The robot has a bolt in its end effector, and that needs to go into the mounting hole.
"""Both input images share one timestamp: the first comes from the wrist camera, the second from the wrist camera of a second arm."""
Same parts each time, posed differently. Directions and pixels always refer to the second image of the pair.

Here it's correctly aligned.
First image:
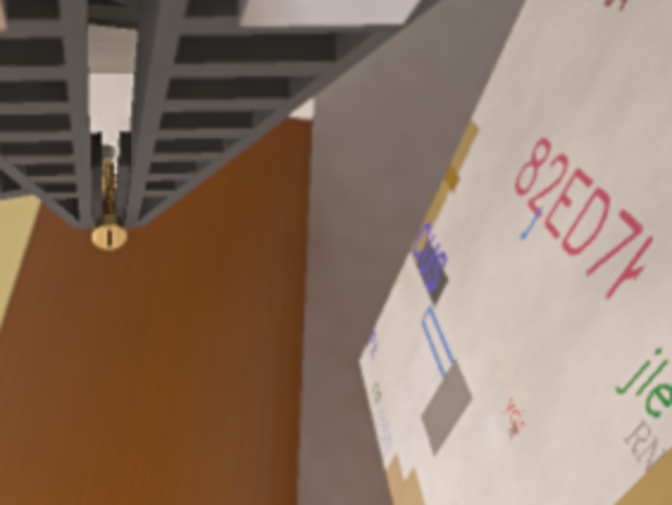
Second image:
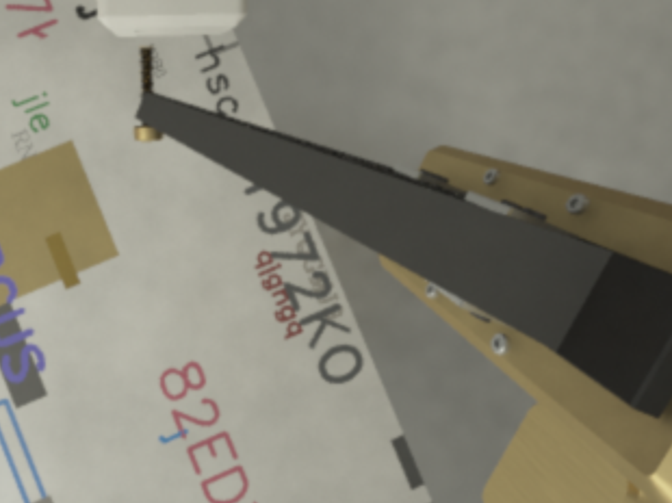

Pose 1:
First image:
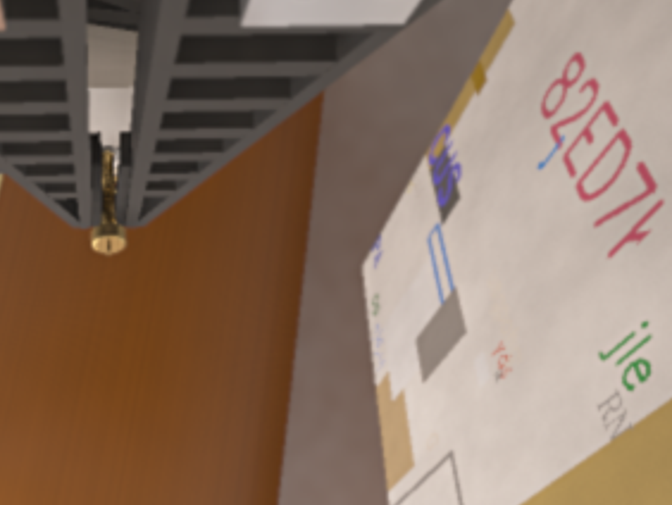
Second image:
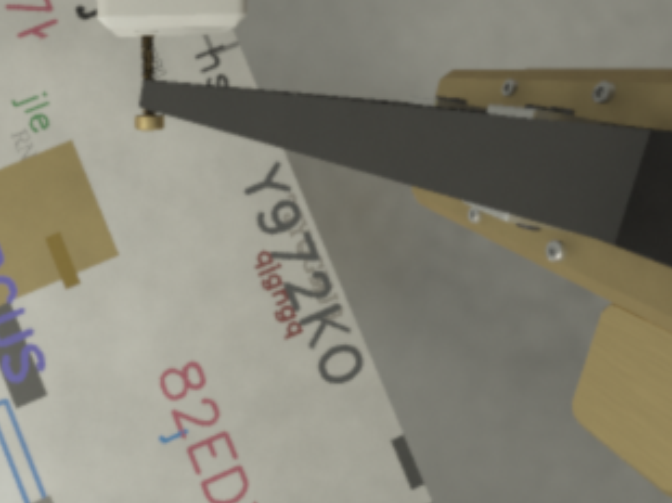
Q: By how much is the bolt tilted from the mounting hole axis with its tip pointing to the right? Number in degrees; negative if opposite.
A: 0
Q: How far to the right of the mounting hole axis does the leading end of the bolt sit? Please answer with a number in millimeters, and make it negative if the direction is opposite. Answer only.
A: +0.4
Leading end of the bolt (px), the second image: [147, 35]
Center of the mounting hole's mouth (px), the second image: [145, 32]
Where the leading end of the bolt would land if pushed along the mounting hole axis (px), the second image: [147, 32]

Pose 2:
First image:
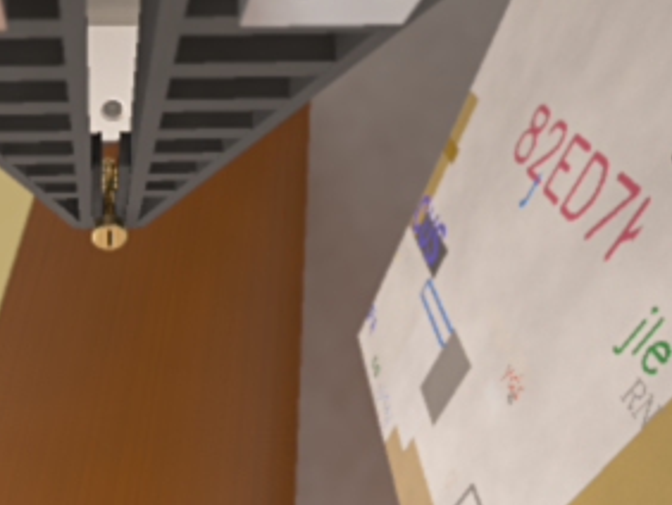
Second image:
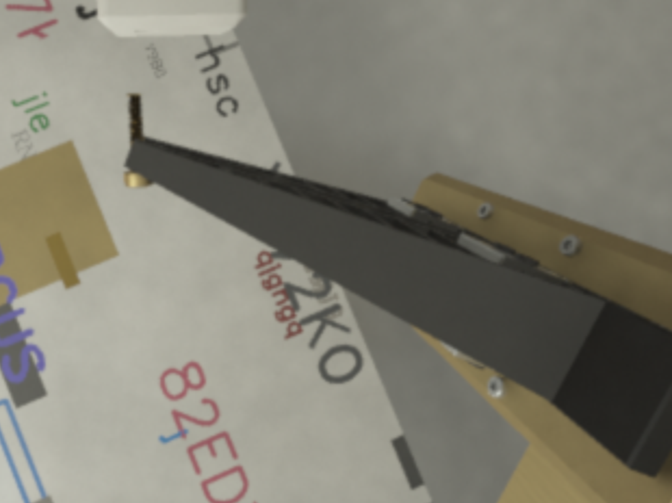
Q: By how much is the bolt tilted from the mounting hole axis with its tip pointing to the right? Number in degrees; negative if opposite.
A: -1
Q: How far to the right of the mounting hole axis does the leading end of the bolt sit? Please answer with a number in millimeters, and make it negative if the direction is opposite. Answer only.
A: -3.3
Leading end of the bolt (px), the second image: [134, 93]
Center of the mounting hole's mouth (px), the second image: [145, 32]
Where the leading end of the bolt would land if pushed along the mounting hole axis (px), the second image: [132, 31]

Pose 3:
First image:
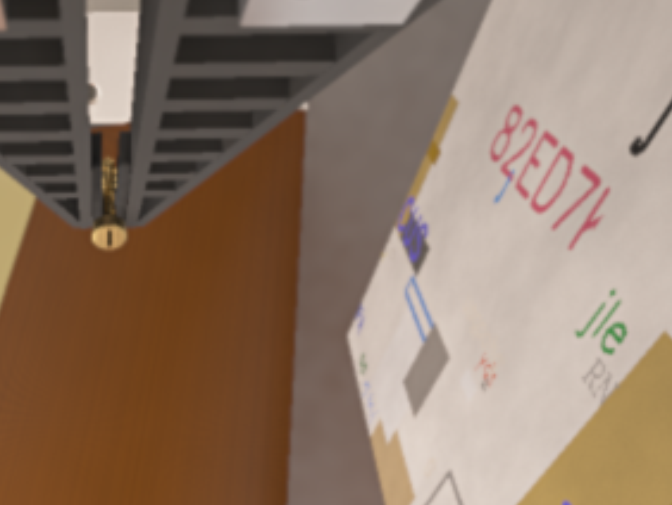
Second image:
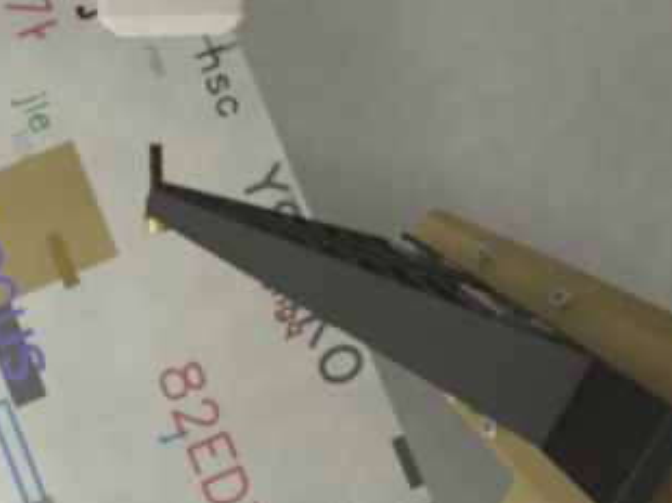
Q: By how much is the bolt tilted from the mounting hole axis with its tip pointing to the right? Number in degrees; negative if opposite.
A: 0
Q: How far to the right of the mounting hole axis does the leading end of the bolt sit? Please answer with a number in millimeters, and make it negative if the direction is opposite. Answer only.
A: +1.7
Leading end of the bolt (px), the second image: [155, 143]
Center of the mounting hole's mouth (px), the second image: [145, 32]
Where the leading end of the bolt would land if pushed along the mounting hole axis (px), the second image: [152, 33]

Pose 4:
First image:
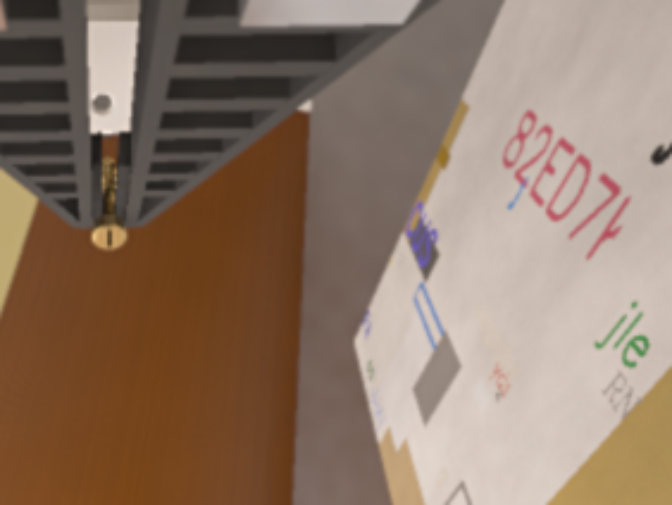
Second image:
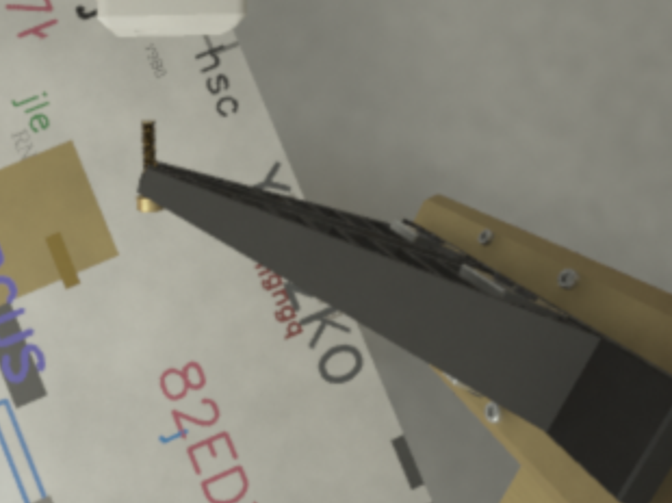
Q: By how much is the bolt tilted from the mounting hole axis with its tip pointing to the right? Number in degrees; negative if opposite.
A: 0
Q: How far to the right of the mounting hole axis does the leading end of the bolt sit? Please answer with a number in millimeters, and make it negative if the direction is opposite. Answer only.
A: 0.0
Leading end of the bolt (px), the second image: [148, 120]
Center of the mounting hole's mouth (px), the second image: [145, 32]
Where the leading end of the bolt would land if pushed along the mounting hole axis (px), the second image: [145, 32]

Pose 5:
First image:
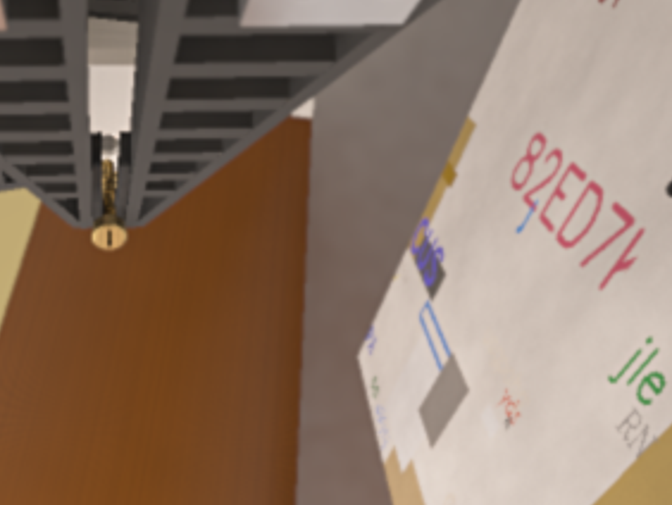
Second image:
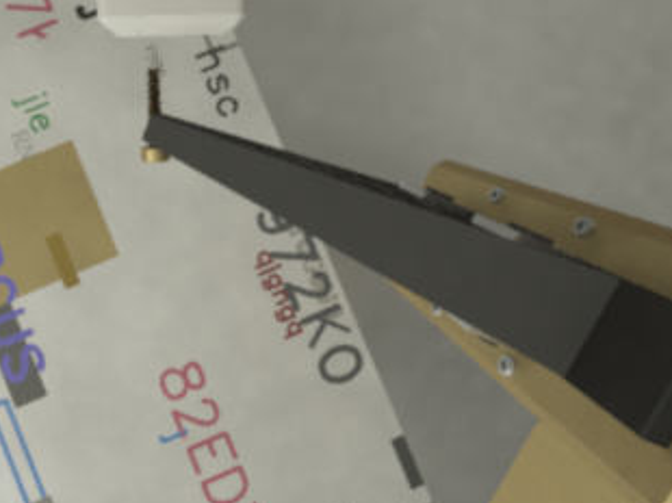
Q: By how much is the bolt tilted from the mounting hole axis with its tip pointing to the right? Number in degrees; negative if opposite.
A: 0
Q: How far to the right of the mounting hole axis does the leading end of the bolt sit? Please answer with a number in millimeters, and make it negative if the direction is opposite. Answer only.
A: +1.7
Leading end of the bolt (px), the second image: [153, 68]
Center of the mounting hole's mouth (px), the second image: [145, 32]
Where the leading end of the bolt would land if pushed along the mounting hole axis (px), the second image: [152, 31]
